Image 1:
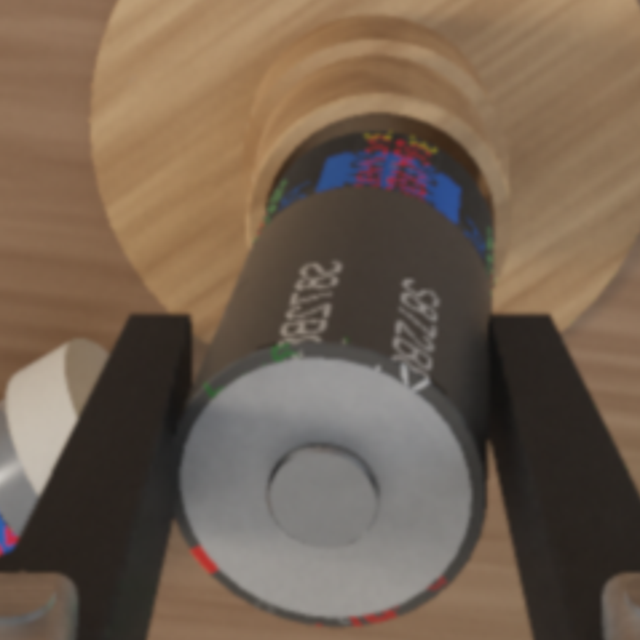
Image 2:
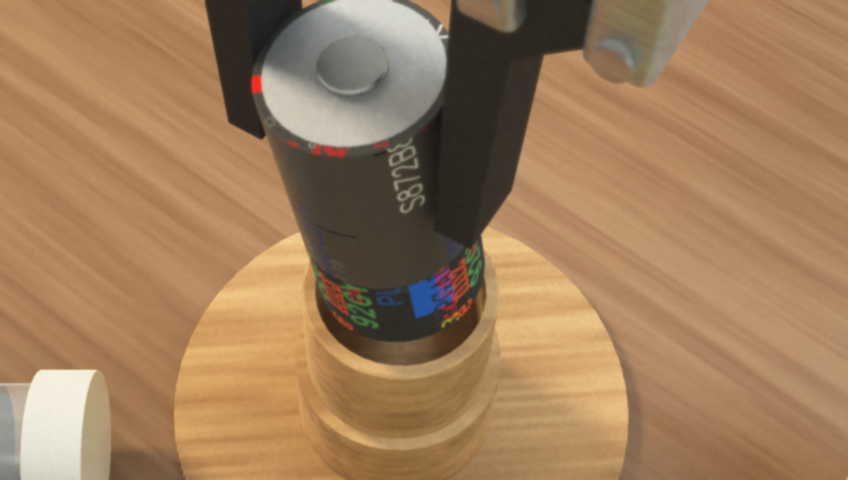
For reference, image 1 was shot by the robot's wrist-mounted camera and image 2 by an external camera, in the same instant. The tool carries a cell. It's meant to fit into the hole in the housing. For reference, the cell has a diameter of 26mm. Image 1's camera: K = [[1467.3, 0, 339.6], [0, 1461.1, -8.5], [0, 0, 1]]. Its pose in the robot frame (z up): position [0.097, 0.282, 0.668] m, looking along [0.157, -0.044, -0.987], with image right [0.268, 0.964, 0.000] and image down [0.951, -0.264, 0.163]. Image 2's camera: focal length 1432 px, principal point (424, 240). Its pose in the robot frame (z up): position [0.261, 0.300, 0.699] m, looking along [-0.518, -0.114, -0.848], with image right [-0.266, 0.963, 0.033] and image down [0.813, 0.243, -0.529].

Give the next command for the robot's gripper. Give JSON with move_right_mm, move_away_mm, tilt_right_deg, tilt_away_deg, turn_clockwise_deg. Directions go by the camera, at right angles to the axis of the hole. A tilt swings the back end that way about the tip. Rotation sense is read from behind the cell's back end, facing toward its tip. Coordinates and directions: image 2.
{"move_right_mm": 0.0, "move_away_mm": -0.4, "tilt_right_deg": 8, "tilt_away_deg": 1, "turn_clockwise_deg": 0}

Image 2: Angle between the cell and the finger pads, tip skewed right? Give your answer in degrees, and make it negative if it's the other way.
6
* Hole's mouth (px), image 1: (379, 224)
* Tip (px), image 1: (379, 237)
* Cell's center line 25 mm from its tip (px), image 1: (356, 342)
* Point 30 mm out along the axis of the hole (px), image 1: (387, 323)
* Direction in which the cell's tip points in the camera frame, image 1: [0.11, -0.24, 0.96]
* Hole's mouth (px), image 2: (400, 289)
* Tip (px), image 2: (401, 268)
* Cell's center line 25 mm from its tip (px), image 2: (380, 179)
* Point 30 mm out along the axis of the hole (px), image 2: (405, 182)
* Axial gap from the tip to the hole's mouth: 6 mm
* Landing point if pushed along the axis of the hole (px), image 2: (400, 287)
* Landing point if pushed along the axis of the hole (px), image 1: (377, 221)

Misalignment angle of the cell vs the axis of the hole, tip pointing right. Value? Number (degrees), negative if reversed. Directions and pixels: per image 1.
7

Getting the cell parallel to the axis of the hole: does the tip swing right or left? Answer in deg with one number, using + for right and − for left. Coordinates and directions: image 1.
-7
